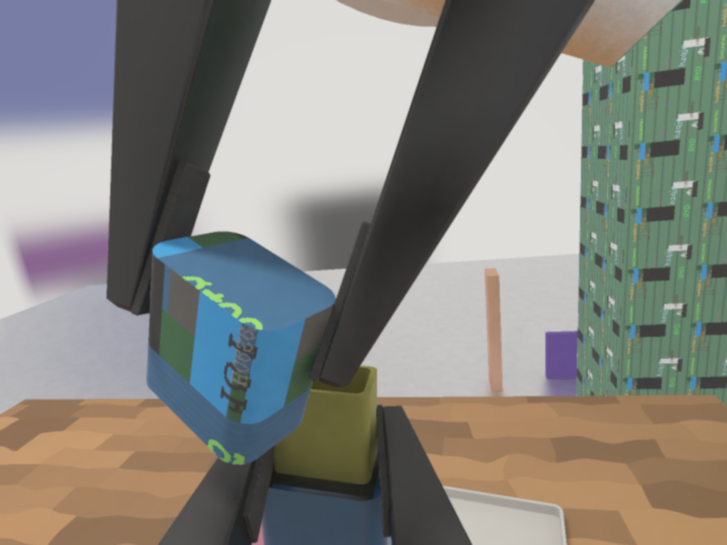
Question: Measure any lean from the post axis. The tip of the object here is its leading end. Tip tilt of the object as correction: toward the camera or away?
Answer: As correction, the tip should be tilted 15° toward the camera.
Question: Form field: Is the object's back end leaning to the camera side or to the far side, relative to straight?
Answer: The back end leans 15° to the camera side.
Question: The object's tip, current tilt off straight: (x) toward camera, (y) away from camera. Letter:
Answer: y
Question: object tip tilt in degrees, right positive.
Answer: -13
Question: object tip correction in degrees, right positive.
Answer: 13
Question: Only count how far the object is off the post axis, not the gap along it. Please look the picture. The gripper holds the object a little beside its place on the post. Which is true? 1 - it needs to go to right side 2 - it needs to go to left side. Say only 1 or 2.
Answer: 1
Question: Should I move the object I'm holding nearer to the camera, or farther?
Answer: I should move it farther.
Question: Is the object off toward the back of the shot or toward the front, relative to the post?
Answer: Toward the front
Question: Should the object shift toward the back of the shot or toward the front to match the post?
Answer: Toward the back
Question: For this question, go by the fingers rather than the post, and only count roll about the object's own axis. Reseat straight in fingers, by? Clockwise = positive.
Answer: -23°
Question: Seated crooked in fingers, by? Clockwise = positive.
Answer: +23°
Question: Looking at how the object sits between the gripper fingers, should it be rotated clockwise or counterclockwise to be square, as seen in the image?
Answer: Counterclockwise
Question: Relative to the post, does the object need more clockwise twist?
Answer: No.
